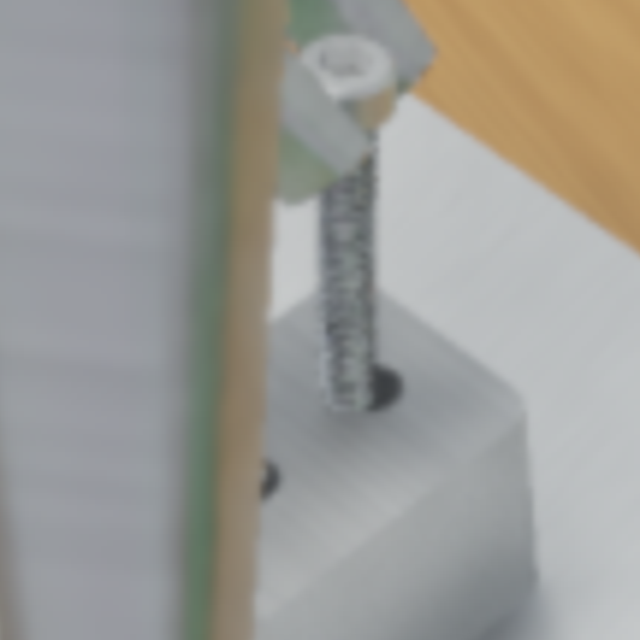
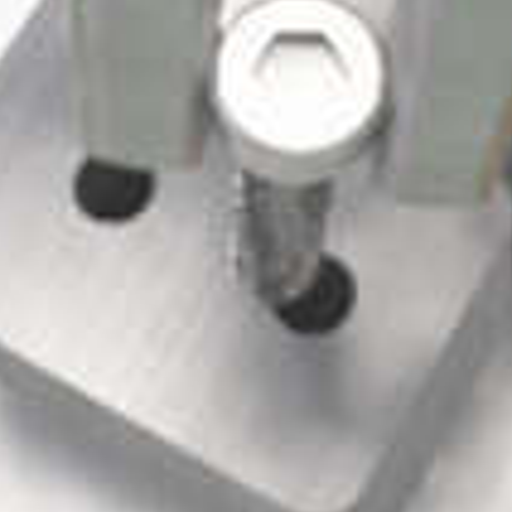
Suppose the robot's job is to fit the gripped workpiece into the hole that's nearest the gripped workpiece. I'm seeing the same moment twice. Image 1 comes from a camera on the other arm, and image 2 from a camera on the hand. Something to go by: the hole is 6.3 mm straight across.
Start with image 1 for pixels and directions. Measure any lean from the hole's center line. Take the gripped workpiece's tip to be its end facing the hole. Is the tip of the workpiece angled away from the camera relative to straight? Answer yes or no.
no
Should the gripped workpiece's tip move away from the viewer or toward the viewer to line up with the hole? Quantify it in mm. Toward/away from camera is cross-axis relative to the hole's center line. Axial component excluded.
away, 2 mm
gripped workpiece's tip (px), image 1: [348, 394]
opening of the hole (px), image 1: [373, 387]
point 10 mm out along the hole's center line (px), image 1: [364, 322]
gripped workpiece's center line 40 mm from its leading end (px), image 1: [346, 77]
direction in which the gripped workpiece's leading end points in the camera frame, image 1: [-0.12, 0.64, 0.76]
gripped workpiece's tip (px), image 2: [274, 264]
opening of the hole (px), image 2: [313, 293]
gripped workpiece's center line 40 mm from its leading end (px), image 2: [298, 83]
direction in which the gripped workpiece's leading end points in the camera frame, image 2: [-0.07, 0.32, 0.95]
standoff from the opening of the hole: 1 mm
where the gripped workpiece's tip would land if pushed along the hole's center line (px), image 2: [276, 270]
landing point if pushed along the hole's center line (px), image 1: [349, 403]
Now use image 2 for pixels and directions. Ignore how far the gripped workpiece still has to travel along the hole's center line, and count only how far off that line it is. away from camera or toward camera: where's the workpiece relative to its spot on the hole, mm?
away from camera, 3 mm
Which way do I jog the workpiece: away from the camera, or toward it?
toward
